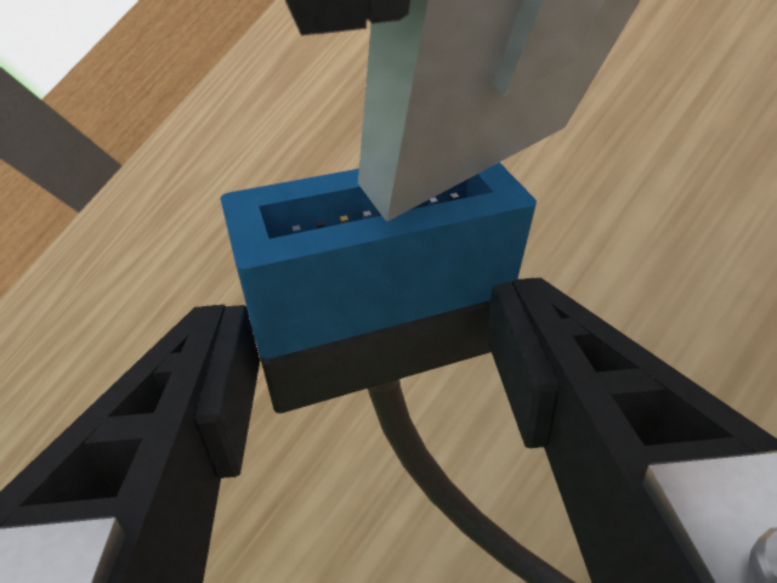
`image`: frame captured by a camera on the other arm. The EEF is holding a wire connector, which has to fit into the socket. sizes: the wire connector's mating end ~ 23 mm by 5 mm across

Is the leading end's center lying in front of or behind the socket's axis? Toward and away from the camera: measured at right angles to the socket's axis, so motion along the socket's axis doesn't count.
behind
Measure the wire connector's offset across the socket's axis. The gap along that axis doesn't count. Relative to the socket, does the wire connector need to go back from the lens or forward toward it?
Forward toward the lens, 3 mm.
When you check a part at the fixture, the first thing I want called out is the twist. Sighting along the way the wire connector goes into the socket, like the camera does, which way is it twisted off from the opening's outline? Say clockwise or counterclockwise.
counterclockwise
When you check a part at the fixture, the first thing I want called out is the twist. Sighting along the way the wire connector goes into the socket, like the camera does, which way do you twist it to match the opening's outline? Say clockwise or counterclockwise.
clockwise
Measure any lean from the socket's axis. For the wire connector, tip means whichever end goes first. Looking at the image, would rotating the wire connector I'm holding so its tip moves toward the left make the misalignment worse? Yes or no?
Yes
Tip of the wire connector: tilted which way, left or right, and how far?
7° to the left
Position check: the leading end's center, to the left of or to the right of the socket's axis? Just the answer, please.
right
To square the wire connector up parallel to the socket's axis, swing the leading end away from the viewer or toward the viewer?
toward
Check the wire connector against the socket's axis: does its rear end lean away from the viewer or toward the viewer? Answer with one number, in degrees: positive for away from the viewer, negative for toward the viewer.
-21
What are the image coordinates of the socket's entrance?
(378,199)
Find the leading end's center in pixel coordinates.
(466,155)
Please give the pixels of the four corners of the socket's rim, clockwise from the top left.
(258,206), (470,165), (493,192), (269,239)
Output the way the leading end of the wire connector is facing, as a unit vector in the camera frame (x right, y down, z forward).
[-0.10, 0.40, 0.91]
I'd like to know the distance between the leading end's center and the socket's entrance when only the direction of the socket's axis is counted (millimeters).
3 mm
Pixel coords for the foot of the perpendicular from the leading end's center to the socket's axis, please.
(378,169)
